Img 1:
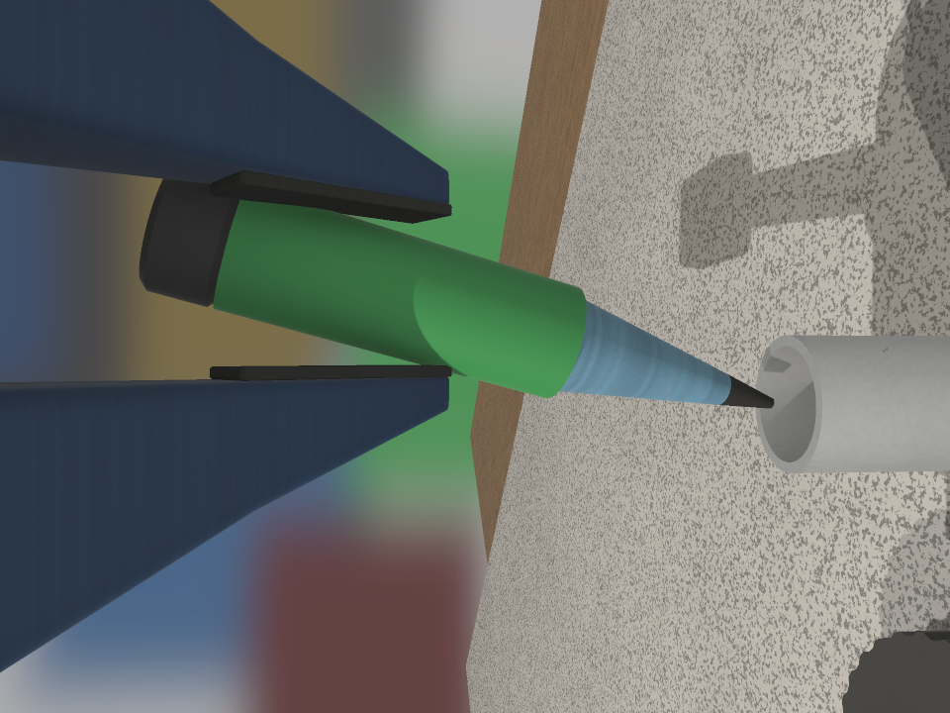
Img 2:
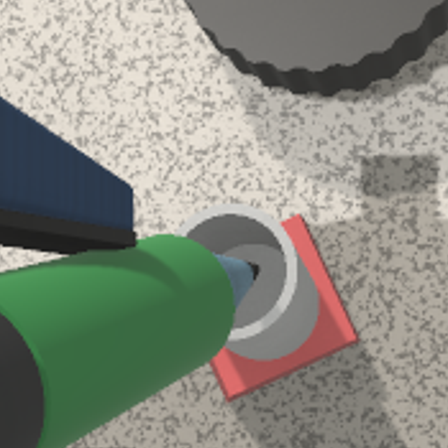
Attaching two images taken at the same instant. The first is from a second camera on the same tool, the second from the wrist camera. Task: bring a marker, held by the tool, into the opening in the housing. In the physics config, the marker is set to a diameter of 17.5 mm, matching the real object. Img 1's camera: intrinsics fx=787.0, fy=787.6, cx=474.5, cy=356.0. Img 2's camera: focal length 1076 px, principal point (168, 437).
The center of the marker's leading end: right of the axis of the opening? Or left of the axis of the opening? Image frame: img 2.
Right

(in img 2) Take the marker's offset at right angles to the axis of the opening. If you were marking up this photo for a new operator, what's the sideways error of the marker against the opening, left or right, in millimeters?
Right, 4.2 mm

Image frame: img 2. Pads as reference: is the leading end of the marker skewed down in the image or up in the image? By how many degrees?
Up, 15 deg

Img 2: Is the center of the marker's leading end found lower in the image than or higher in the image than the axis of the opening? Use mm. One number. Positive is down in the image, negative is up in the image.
-0.2

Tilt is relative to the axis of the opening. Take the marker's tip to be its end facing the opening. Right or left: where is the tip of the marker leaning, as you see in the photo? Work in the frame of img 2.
right

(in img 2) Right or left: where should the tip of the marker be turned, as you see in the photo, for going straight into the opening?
left

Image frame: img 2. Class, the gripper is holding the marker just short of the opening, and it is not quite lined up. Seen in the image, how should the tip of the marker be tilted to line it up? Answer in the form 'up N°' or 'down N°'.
down 15°

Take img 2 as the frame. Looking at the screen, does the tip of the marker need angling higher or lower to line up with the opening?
Lower
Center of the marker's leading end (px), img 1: (770, 403)
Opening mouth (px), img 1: (785, 403)
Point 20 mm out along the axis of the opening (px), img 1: (662, 404)
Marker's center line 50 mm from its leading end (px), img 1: (485, 320)
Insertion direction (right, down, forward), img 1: [1.00, 0.00, 0.09]
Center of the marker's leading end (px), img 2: (254, 269)
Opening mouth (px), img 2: (228, 271)
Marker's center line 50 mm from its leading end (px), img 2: (130, 320)
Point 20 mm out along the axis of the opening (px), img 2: (205, 250)
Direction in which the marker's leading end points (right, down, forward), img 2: [0.36, -0.26, 0.90]
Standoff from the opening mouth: 0.4 mm
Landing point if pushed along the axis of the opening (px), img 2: (255, 269)
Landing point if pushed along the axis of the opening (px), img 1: (773, 403)

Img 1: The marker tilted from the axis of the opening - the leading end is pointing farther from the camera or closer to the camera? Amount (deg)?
Farther, 10 deg

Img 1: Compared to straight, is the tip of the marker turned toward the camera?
No
